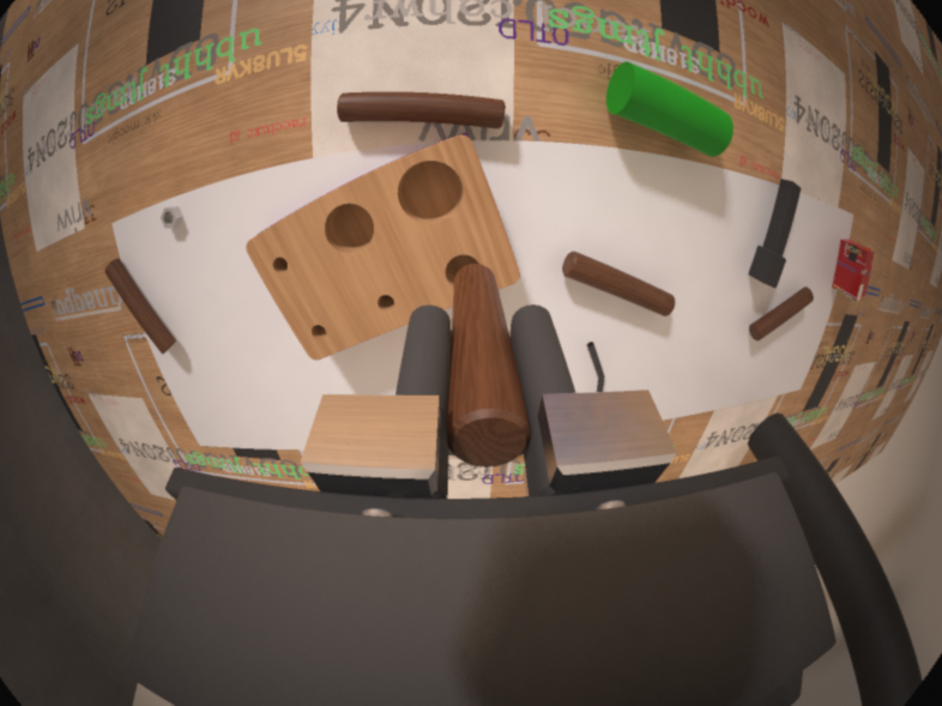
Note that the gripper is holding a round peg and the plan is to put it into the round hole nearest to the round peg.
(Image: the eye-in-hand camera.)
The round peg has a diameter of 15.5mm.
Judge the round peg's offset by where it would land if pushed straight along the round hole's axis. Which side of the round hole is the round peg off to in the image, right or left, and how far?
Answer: Right, 3.7 mm
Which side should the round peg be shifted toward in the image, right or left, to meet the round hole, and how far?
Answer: Left, 3.7 mm
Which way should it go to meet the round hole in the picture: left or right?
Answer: Left
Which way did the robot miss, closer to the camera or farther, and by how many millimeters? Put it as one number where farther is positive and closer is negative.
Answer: -6.7 mm
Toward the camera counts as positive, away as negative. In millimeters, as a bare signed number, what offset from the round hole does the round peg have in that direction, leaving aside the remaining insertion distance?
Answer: 6.7
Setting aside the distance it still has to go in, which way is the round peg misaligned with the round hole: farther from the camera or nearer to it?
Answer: Nearer
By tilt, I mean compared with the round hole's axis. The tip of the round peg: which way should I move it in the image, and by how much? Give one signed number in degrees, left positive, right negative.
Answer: 4°
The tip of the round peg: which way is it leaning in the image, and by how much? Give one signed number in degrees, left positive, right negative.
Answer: -4°
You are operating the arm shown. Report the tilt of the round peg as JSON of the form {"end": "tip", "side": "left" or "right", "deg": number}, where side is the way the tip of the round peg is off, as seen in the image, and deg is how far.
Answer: {"end": "tip", "side": "right", "deg": 4}
